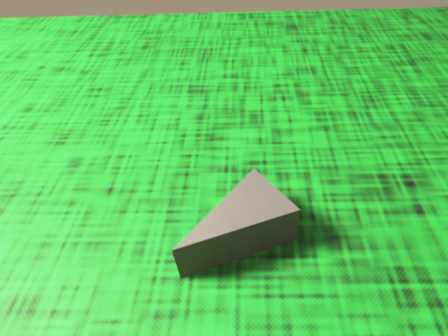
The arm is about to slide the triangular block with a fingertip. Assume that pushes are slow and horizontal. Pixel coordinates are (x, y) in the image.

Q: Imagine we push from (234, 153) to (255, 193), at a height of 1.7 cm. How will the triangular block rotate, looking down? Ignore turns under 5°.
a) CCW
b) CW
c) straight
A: b
